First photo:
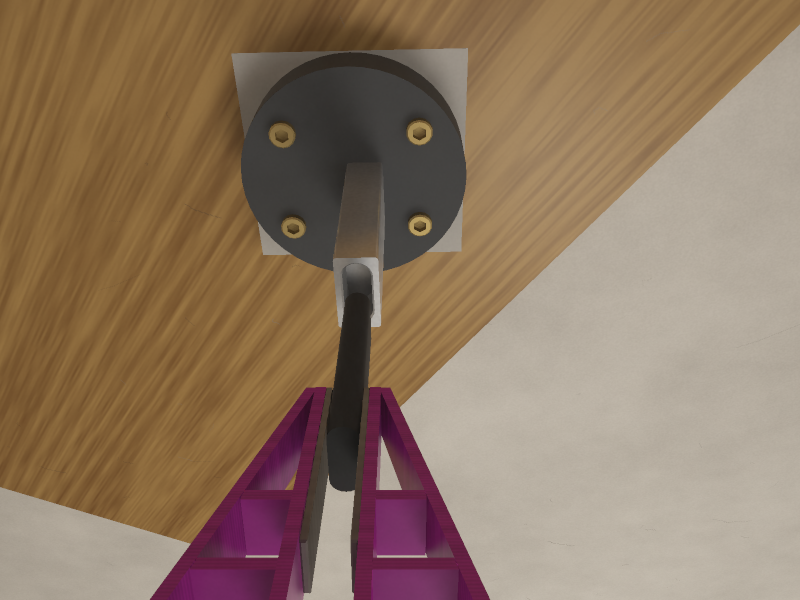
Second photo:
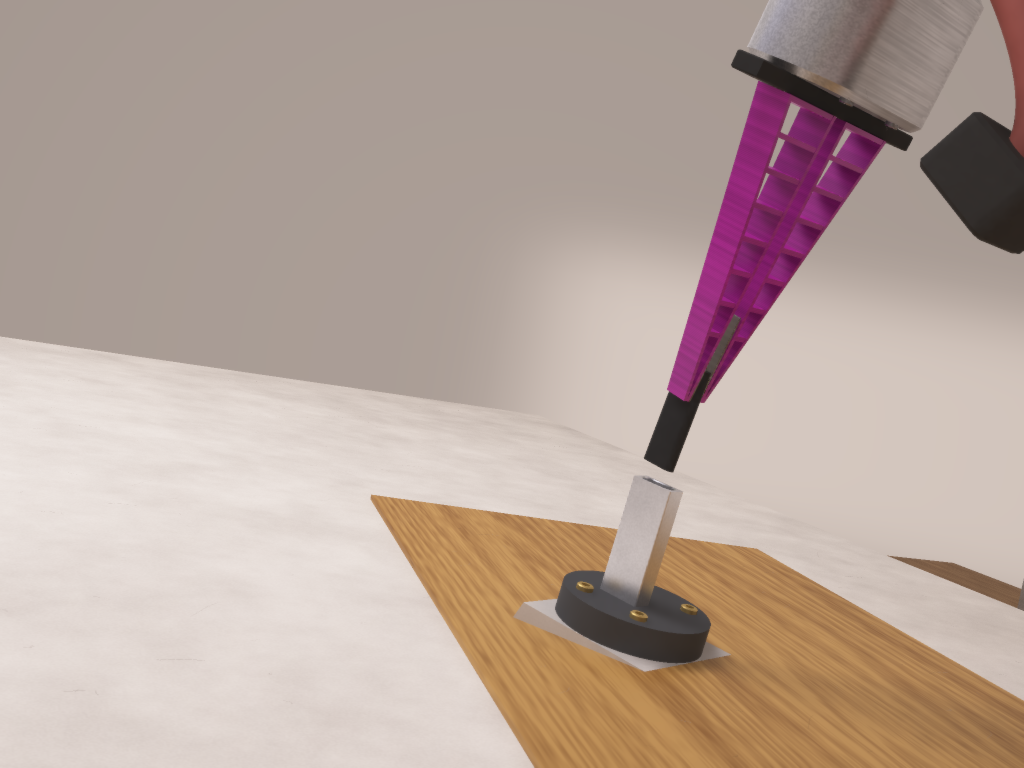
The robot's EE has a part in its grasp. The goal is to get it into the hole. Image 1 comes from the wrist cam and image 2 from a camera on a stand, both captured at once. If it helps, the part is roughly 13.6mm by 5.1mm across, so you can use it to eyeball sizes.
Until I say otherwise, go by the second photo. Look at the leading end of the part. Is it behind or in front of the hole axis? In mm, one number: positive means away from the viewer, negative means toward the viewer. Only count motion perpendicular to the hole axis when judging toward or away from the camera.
1
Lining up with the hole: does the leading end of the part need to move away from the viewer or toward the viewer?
toward
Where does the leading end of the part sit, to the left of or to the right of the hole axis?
left
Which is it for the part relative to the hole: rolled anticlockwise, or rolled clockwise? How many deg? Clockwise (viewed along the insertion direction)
clockwise, 1.2 degrees
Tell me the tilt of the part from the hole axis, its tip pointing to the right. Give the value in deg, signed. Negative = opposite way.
-3.8
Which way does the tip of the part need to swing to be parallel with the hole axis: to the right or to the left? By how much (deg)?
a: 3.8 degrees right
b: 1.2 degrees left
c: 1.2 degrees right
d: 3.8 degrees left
a
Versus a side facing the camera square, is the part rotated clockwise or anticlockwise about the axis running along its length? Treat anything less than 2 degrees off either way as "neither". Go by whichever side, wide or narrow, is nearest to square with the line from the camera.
clockwise
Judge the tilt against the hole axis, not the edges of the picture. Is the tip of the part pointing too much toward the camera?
No
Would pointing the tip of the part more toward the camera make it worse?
No
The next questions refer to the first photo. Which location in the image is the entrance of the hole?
(357, 293)
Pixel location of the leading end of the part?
(358, 321)
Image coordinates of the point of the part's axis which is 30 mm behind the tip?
(348, 418)
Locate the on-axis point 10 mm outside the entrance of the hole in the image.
(355, 322)
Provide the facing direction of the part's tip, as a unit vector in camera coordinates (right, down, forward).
[0.00, -0.51, 0.86]
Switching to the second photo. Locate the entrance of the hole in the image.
(658, 483)
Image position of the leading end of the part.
(658, 464)
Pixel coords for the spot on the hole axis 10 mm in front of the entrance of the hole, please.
(666, 458)
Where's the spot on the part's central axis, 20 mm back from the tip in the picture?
(677, 415)
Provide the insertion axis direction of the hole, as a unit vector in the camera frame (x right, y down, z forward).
[-0.27, 0.95, 0.15]
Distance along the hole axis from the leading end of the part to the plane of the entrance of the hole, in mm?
7 mm
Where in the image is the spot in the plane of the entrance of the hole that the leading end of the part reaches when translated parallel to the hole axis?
(653, 481)
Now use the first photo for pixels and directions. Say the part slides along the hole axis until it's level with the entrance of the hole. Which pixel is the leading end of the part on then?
(359, 302)
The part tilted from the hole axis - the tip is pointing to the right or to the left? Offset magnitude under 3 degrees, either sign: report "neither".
neither
